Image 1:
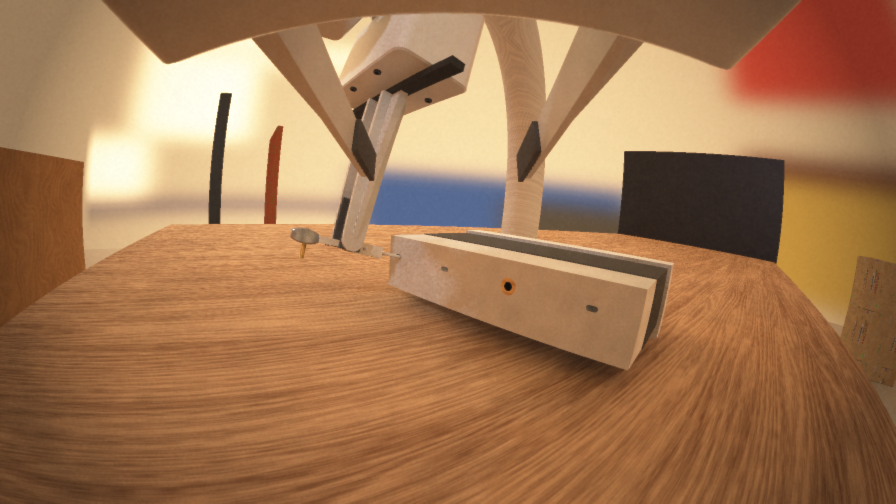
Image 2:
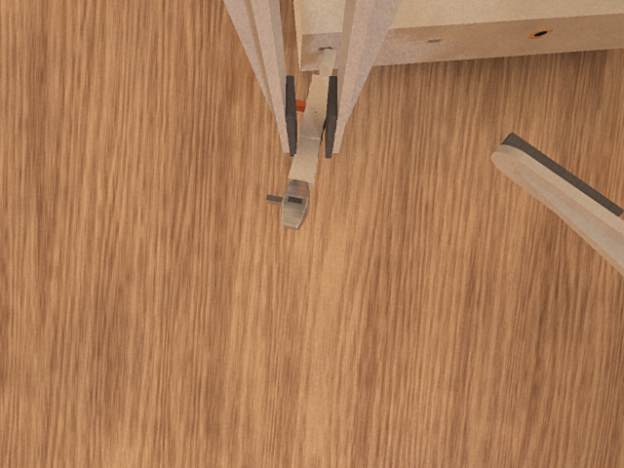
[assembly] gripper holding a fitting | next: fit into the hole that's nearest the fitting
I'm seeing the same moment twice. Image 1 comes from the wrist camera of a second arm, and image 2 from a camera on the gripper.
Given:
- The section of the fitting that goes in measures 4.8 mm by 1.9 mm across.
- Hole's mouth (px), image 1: x=398, y=256
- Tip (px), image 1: x=398, y=256
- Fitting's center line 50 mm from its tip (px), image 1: x=322, y=240
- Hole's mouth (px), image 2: x=324, y=48
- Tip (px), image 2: x=330, y=50
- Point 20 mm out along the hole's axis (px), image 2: x=329, y=103
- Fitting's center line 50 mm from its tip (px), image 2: x=302, y=175
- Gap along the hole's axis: 0.8 mm
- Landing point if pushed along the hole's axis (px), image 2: x=330, y=48
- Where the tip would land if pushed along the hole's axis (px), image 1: x=399, y=256
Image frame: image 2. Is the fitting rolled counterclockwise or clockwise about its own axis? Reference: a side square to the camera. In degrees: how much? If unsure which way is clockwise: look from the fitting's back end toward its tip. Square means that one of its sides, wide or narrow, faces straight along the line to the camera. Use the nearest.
Unclear from this view: probably between 20° clockwise and 17° counterclockwise. A closer look or another angle would help.
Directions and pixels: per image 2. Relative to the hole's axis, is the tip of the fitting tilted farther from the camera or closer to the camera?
Farther
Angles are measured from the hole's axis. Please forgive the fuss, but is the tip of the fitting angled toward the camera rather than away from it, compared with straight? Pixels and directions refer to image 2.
No
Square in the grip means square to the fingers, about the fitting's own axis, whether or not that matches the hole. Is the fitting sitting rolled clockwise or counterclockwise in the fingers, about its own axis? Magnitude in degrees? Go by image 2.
Hard to tell from this view: probably between 18° clockwise and 14° counterclockwise. I'd look again from closer, or from another side.
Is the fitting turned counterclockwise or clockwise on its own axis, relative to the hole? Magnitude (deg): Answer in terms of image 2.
Can't tell exactly from this view: somewhere between 17° clockwise and 15° counterclockwise. I'd look again from closer, or from another side.
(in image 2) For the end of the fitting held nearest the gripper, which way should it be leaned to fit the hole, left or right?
right
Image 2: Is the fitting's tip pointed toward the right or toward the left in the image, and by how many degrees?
Toward the right, 16°
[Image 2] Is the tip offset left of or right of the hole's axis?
Right
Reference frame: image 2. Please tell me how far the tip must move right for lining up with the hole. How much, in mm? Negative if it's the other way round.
-1.9
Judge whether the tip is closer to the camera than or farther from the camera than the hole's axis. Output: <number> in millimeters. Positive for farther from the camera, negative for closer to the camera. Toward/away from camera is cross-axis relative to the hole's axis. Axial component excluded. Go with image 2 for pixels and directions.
0.3
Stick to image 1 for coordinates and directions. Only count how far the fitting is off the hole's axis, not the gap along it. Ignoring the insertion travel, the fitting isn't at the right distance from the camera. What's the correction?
Move it farther from the camera.
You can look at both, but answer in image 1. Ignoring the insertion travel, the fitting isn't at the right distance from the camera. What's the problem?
It's too close to the camera.
